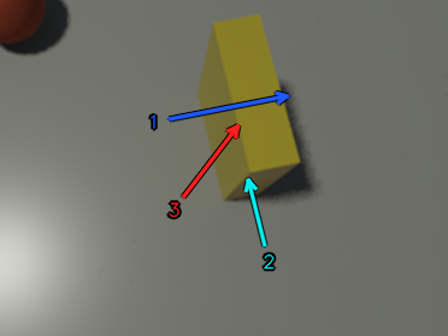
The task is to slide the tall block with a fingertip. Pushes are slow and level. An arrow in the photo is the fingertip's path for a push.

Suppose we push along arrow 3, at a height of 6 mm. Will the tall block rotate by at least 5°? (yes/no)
yes
